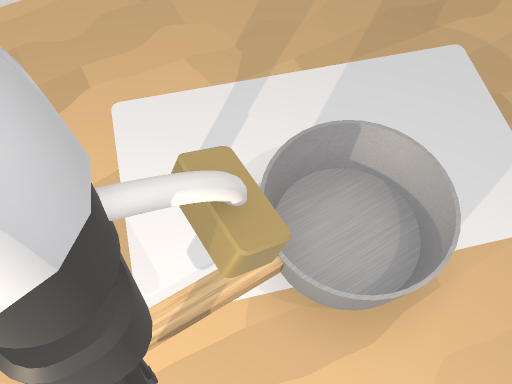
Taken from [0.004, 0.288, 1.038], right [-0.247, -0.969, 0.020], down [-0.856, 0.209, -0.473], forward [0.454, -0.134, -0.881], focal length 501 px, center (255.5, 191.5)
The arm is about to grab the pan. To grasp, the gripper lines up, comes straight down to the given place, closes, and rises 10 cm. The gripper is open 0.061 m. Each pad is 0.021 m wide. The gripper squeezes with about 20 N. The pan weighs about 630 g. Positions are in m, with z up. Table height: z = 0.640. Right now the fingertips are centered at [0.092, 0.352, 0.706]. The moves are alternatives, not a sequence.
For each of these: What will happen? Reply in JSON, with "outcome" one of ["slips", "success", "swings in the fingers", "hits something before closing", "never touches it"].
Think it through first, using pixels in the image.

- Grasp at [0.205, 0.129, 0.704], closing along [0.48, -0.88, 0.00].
Open fingertips: [350, 155] and [399, 113]
Their height above the table: 0.064 m
Way in: clear.
Between the pads: nothing. They close 0.003 m short of it.
Answer: {"outcome": "never touches it"}

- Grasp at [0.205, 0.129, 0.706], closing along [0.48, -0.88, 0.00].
Open fingertips: [351, 154] and [401, 112]
Their height above the table: 0.066 m
Way in: clear.
Between the pads: nothing. They close 0.005 m short of it.
Answer: {"outcome": "never touches it"}
